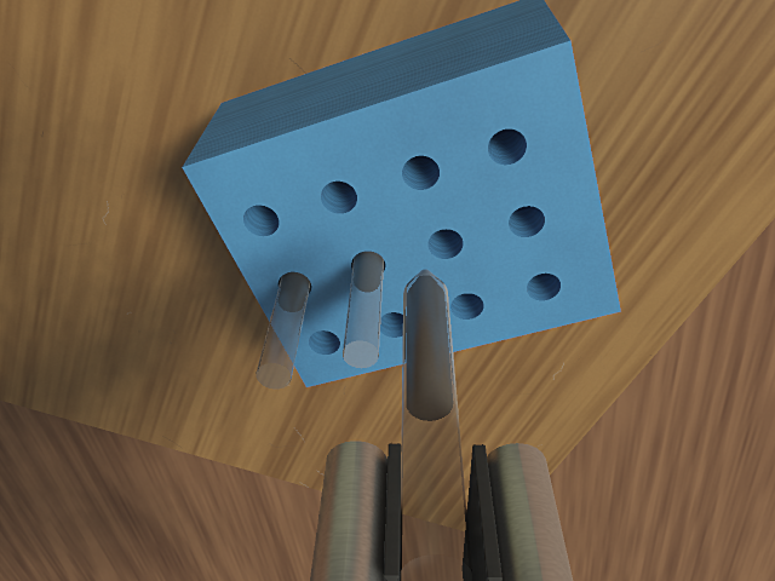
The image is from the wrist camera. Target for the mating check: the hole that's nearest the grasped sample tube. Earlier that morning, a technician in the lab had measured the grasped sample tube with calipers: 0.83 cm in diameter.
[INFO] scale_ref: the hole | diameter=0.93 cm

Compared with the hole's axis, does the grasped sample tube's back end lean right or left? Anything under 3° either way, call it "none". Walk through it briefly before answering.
Tip at [424, 273]
50 mm back along its center line: [431, 467]
If it were straight, that would be at [431, 481]
The difference has a component of 0.7 px right
At about 7.42 px/mm, that's 0.7 / 7.42 = 0.1 mm
Its back end leans asin(0.1 / 50) = 0° that way
=> none
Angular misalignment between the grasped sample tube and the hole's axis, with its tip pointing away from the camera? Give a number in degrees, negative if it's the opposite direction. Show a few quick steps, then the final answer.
If it were straight, the grasped sample tube would be seen about 34° from end-on
It's seen about 31° from end-on
Its back end leans 34 - 31 = 3° towards the camera, so its tip points away from the camera
=> 3
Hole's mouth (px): [420, 173]
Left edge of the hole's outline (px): [402, 173]
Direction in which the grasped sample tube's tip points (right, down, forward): [0.02, -0.54, 0.84]
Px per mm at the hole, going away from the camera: 3.7
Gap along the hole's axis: 43.9 mm
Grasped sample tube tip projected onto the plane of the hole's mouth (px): [421, 173]
